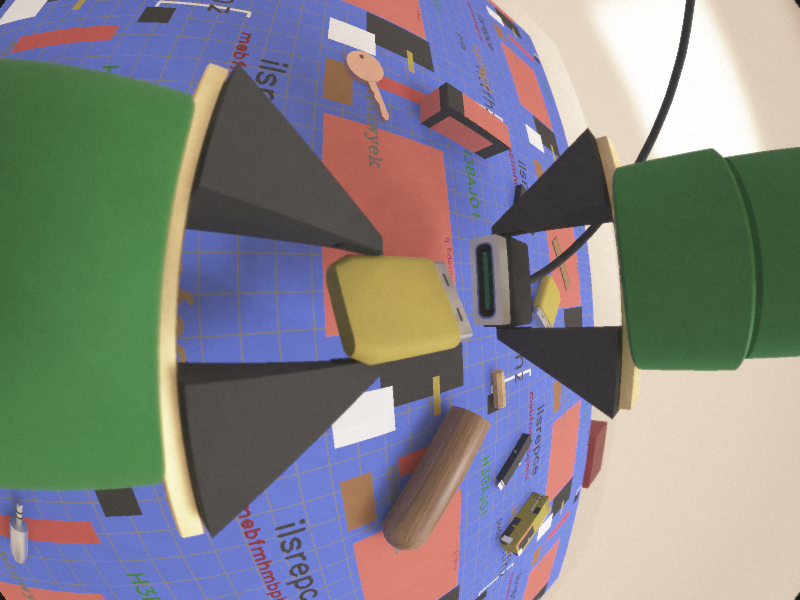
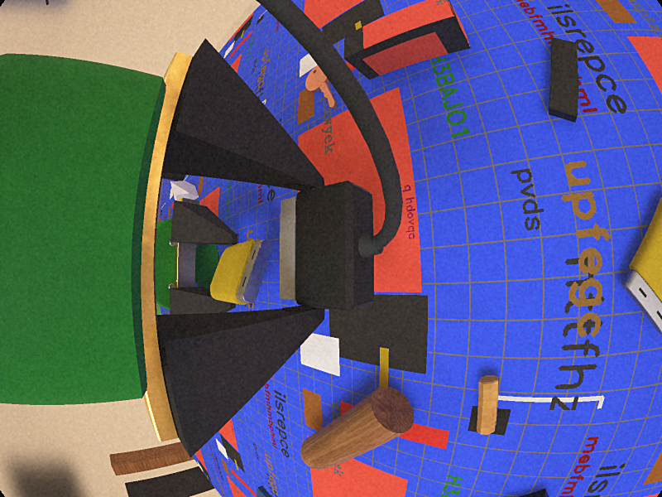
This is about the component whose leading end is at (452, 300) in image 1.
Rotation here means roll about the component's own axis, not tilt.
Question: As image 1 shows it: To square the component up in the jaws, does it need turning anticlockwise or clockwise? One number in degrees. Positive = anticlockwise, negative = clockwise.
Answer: -23
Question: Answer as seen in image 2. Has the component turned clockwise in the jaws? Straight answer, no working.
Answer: Yes
